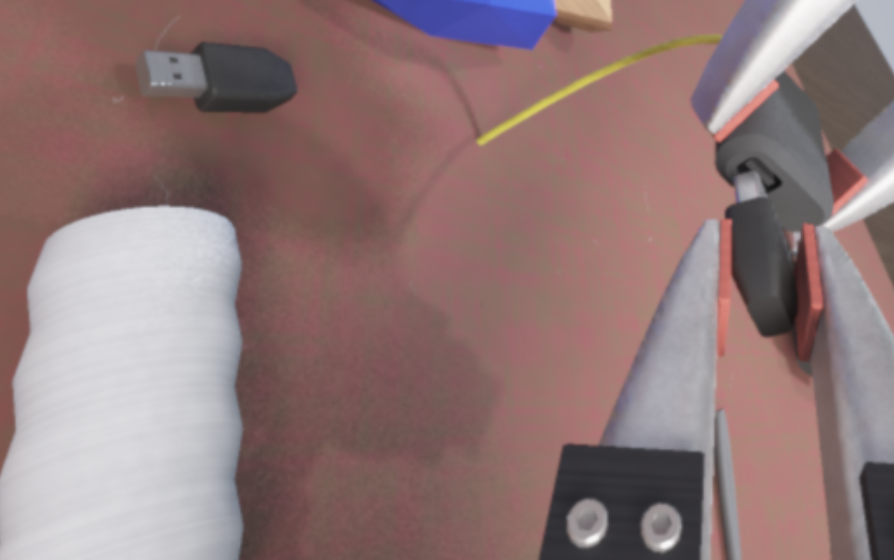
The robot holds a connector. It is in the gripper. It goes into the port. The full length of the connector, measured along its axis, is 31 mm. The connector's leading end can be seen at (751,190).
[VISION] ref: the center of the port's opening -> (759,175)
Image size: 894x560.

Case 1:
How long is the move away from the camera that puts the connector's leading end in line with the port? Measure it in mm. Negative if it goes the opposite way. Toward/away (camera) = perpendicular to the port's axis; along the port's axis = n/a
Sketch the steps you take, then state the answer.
Leading end at (751,190), port at (759,175)
Gap along the axis ≈ 1.8 mm
Pushed straight in, it lands at (751,184)
Its miss has a component of 8.1 px further from the camera
Scale that way ≈ 3.5 px/mm
Offset = 8.1 / 3.5 = 2.3 mm
Answer: -2.3
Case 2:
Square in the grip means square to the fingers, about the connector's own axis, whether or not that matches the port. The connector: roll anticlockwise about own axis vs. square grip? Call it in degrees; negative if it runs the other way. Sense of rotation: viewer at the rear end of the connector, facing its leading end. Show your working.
Across its leading end, its midline runs from (739,193) to (763,186)
Square in the fingers, that would run from (738,190) to (763,190)
So it's rolled about 22° anticlockwise
Answer: 22
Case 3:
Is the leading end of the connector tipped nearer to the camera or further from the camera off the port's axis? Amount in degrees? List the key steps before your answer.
If it were straight, the connector would be seen about 45° from end-on
It's seen about 42° from end-on
Its rear end leans 45 - 42 = 3° nearer to the camera, so its leading end points further from the camera
Answer: 3° further
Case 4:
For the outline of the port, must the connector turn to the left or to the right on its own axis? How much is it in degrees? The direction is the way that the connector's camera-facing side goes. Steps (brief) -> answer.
Across its leading end, its midline runs from (739,193) to (763,186)
Matched to the port, that would run from (741,196) to (761,183)
So it's rolled about 21° to the right
Answer: 21° left
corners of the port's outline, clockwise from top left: (733,167), (755,154), (785,184), (764,195)
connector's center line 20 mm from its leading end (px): (762,264)
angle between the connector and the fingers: 6°
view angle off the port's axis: 44°
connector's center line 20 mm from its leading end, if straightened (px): (753,269)
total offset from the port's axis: 3.0 mm
